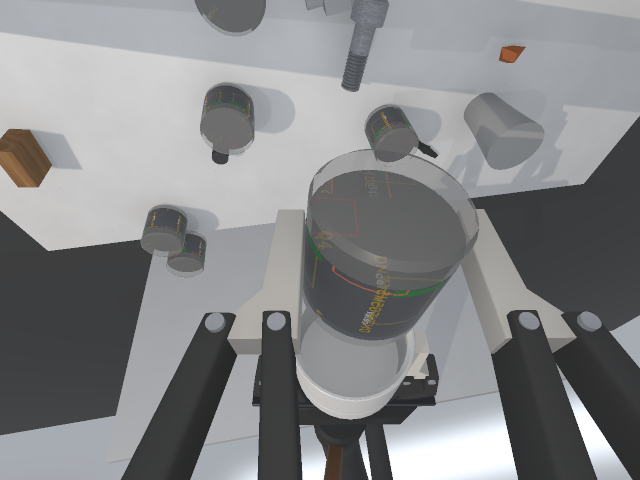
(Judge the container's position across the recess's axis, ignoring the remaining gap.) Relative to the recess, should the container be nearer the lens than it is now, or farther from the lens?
Nearer
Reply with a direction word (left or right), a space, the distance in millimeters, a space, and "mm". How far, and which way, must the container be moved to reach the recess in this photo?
left 0.9 mm
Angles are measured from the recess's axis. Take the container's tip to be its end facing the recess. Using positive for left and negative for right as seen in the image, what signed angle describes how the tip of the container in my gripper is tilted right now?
6°
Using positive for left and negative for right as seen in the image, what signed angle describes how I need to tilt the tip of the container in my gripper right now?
-6°
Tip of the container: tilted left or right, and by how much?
Left by 6°
